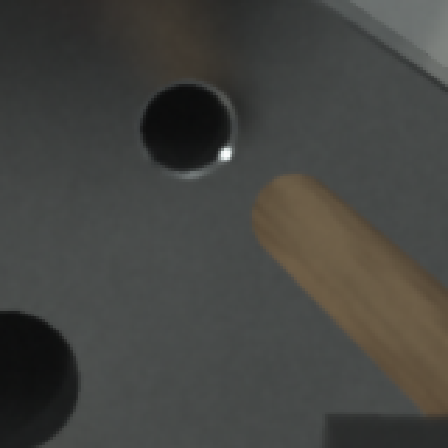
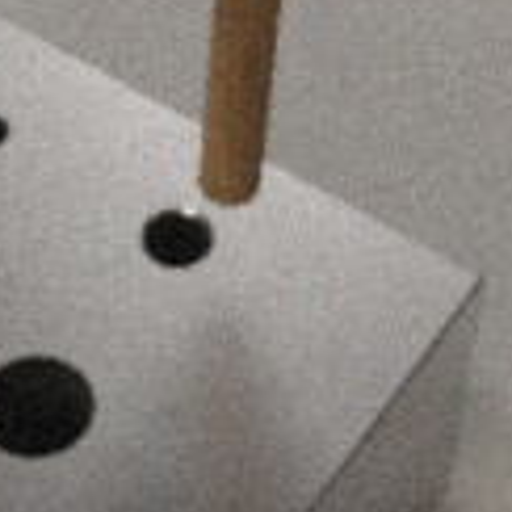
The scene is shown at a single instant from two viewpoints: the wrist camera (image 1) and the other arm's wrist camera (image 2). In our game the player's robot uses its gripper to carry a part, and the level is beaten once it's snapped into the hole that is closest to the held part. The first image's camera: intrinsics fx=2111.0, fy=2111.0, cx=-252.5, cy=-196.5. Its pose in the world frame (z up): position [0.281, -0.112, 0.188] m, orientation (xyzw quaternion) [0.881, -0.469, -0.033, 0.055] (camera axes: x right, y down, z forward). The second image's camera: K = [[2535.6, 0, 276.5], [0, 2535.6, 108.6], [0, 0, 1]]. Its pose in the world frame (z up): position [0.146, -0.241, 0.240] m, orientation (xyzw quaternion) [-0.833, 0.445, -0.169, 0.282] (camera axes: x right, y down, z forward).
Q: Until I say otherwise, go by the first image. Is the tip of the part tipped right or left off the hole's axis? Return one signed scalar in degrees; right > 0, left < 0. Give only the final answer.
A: -3
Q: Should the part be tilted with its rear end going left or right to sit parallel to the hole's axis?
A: Left
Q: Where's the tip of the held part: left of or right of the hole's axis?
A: Right
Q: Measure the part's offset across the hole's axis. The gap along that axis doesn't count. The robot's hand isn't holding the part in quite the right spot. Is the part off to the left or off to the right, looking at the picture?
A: It's off to the right.
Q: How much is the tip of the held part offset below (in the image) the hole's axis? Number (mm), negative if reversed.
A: 2
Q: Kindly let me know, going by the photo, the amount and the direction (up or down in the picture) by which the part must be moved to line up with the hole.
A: Up, 2 mm
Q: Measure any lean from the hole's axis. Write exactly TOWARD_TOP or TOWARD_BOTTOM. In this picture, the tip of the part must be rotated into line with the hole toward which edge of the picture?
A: TOWARD_TOP
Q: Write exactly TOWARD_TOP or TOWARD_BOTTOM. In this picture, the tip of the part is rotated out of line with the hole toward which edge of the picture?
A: TOWARD_BOTTOM
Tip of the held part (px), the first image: (294, 216)
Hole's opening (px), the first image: (186, 129)
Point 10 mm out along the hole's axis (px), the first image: (216, 171)
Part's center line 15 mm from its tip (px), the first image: (370, 287)
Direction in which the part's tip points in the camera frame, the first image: [-0.04, -0.08, 1.00]
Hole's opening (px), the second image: (177, 237)
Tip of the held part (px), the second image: (229, 183)
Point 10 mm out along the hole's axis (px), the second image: (177, 175)
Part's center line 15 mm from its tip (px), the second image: (240, 75)
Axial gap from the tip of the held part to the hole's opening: 12 mm
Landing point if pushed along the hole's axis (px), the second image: (227, 258)
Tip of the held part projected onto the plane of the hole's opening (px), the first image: (252, 162)
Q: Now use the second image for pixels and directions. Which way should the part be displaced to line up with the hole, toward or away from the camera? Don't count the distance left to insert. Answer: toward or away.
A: away
